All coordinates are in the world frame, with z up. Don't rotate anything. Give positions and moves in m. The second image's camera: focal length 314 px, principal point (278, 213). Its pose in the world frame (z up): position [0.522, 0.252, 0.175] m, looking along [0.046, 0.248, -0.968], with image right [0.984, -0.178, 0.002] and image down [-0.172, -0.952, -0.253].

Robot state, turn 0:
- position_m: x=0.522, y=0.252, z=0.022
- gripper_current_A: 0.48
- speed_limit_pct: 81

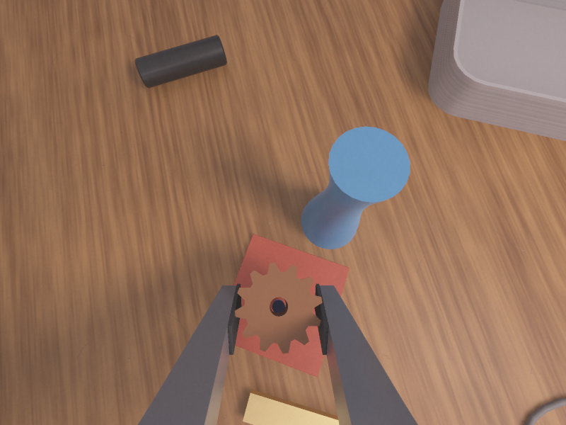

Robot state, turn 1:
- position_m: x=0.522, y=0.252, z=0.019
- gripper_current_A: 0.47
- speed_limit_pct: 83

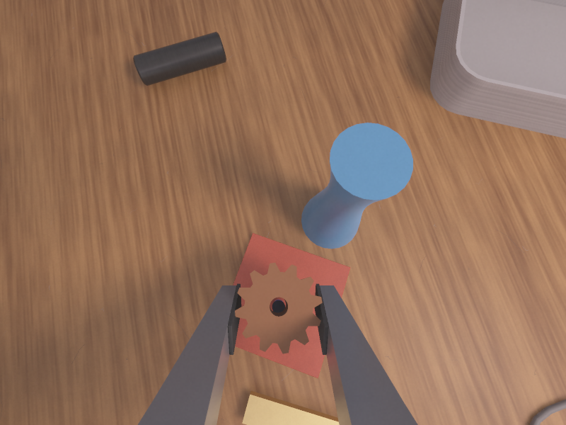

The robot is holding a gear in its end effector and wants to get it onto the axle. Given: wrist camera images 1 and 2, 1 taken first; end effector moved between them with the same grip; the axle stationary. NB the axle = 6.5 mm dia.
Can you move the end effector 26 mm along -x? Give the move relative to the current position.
x=-0.026, y=0.000, z=0.000
